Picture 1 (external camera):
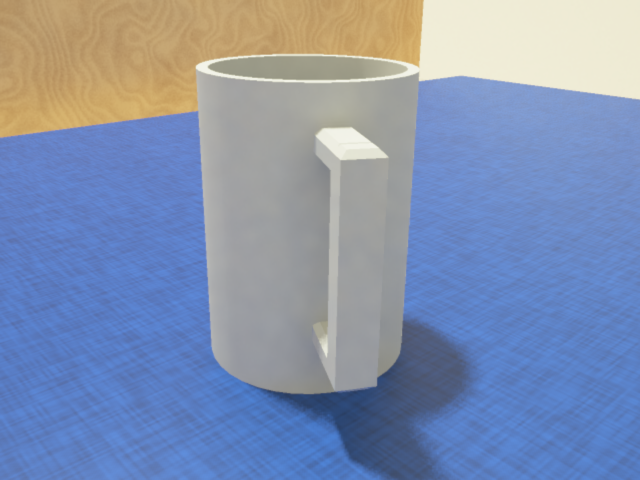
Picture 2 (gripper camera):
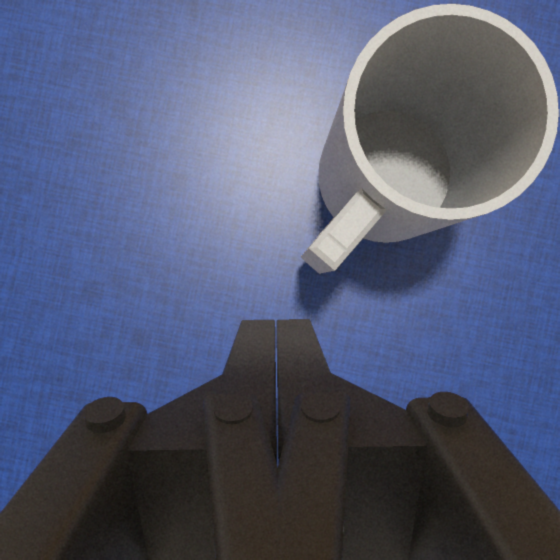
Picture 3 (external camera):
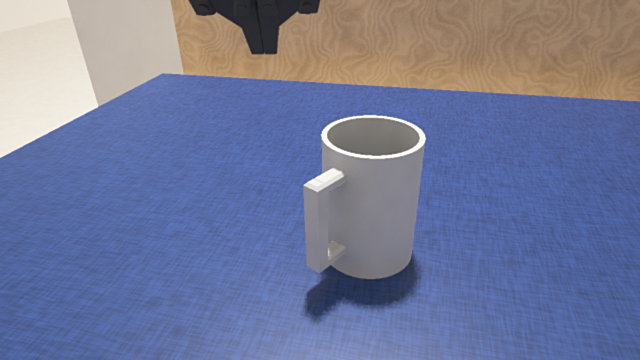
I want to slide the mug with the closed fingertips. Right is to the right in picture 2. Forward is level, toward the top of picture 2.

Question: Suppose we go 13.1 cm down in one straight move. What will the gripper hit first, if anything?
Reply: Nothing
